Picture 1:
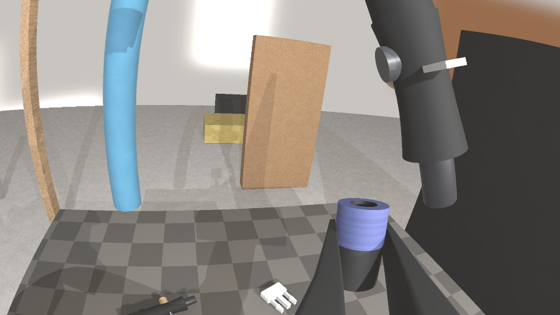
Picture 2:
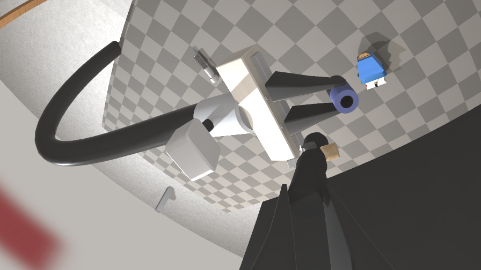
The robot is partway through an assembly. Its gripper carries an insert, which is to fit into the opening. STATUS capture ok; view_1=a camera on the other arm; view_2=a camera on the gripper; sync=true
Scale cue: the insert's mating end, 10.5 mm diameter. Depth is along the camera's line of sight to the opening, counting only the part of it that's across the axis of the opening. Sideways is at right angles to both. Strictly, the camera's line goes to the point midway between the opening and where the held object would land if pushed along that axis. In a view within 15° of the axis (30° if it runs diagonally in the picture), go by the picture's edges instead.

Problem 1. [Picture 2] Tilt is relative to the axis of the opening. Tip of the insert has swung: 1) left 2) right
2
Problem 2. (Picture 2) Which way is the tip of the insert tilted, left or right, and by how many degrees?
Right, 6.4 degrees
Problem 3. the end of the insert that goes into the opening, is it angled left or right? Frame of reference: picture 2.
right
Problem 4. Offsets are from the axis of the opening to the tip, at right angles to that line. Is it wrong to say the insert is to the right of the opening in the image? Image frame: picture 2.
Yes
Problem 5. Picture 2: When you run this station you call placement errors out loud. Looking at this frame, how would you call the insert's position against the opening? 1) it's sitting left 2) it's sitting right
1
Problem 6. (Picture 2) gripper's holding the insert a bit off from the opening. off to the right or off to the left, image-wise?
to the left
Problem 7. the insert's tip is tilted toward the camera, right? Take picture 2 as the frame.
no
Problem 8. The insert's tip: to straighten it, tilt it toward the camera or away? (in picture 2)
Toward, by 19.3°.
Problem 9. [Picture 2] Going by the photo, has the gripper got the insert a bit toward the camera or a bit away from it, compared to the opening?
A bit away from the camera, 12.8 mm.
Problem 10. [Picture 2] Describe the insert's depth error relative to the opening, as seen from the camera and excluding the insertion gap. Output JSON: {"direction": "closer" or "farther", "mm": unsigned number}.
{"direction": "farther", "mm": 12.8}
